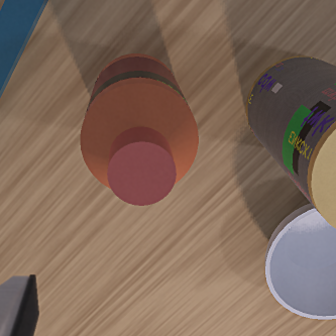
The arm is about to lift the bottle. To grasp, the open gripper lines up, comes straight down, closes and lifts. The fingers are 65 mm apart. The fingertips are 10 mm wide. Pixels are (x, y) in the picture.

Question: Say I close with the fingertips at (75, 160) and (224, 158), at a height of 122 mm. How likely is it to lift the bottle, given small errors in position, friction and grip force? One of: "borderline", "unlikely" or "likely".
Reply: likely
